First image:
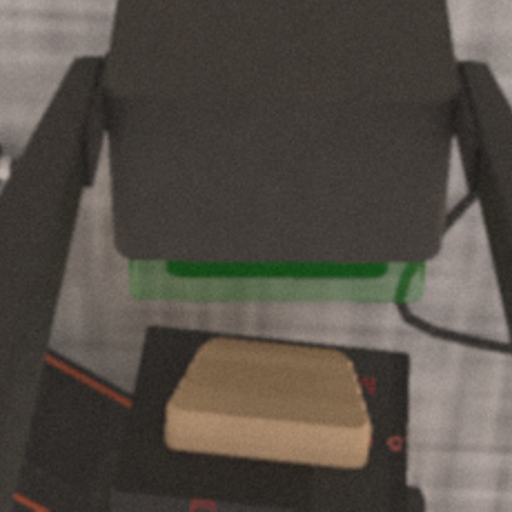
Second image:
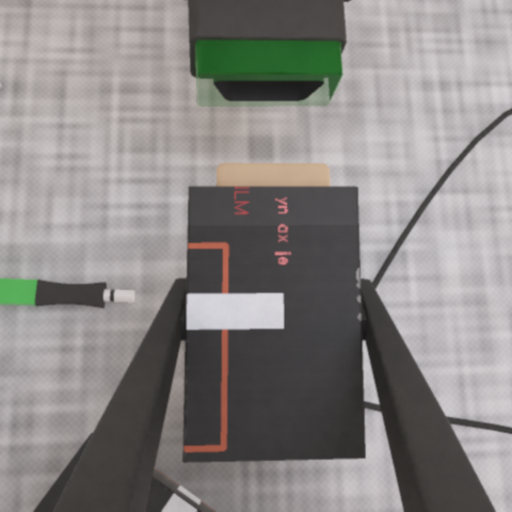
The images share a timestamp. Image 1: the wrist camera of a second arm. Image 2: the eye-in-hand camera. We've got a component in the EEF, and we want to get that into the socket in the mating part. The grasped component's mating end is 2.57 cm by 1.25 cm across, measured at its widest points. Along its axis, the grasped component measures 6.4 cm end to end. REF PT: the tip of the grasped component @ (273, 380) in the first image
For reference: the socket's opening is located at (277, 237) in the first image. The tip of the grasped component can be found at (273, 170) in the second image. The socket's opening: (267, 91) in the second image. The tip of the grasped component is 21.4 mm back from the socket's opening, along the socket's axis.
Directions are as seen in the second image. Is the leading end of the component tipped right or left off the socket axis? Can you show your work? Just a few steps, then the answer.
Leading end at (273, 170)
50 mm back along its center line: (273, 389)
If it were straight, that would be at (284, 388)
The difference has a component of 10.7 px left
At about 4.54 px/mm, that's 10.7 / 4.54 = 2.4 mm
Its back end leans asin(2.4 / 50) = 3° that way, so its leading end points right
=> Right
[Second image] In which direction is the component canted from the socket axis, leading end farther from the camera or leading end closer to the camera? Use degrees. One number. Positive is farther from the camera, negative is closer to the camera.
0
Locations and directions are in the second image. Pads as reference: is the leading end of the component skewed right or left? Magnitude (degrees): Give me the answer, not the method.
Left, 1°
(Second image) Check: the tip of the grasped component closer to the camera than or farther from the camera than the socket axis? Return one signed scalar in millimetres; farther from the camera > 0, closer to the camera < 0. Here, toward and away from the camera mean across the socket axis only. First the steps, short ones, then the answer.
The second image: leading end at (273, 170), socket at (267, 91)
The first image: leading end at (273, 380), socket at (277, 237)
Let g be the gap along the axis, d the offset away from the second image's camera, and s the offset to the right in the second image
s ≈ 0.3 mm
In the second image it looks 18.2 mm out along the axis: 0.93 g + 0.38 d = 18.2
In the first image it looks 18.0 mm out along the axis: 0.69 g - 0.72 d + 0.07 s = 18.0
Solving: g = 21.4 mm, d = -4.5 mm
=> -4.5
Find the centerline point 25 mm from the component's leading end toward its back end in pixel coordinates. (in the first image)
(261, 500)
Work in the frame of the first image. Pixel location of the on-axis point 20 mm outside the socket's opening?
(274, 346)
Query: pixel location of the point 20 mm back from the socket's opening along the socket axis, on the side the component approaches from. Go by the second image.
(271, 169)
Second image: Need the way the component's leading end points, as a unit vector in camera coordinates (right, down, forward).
[-0.01, -0.98, 0.20]
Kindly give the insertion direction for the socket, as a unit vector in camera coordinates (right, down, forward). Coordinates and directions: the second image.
[-0.06, -0.98, 0.20]
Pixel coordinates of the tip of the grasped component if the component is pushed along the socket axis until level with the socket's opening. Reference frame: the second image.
(268, 84)
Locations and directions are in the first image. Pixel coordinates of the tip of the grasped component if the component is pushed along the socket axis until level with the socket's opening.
(276, 263)
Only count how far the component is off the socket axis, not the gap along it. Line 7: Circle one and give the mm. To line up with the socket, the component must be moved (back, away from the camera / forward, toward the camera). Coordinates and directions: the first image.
Back, away from the camera, 4.3 mm
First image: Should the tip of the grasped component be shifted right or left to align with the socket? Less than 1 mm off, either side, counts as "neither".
neither
